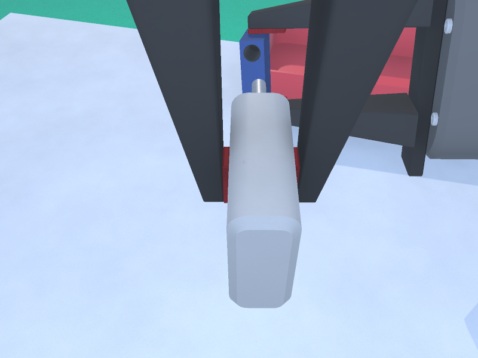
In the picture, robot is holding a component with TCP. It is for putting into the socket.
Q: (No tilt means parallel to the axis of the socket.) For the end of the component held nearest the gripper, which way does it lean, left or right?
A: right

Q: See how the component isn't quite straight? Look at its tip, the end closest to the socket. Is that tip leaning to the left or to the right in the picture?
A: Left

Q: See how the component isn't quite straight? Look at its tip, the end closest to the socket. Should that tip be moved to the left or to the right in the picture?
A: Right

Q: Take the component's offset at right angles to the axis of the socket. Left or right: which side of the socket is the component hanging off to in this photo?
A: right

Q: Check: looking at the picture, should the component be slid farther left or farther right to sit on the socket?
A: Farther left

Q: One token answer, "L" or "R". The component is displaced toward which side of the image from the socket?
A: R

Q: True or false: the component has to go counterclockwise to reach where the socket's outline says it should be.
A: True.

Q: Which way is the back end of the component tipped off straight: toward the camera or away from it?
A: The back end is tipped away from the camera.
